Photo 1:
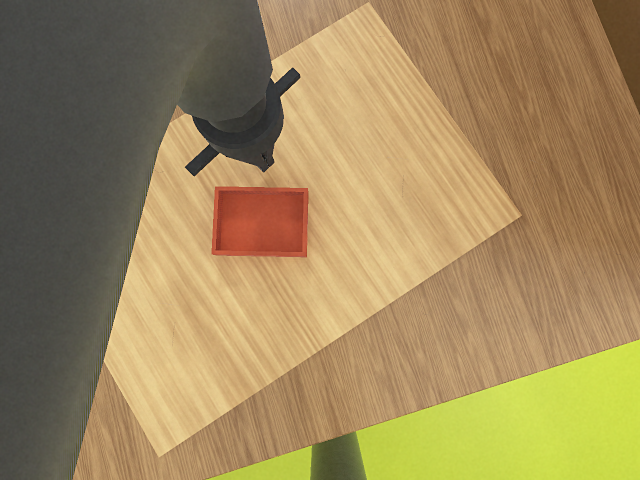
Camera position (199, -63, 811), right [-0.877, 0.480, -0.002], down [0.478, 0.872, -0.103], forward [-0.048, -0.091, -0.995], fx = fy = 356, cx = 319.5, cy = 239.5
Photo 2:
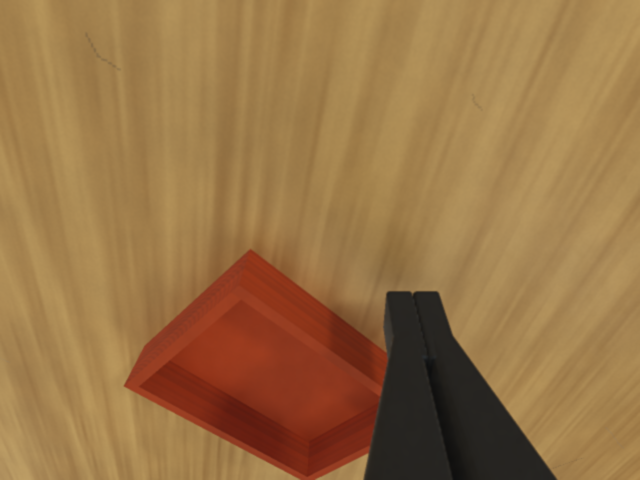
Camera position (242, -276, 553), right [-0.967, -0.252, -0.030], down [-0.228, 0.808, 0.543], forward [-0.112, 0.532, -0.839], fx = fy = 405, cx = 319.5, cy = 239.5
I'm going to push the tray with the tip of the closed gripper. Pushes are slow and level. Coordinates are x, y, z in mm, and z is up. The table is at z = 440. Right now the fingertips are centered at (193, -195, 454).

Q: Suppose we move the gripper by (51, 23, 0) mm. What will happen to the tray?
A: It slides, and turns counterclockwise by about 30° (seen from above).
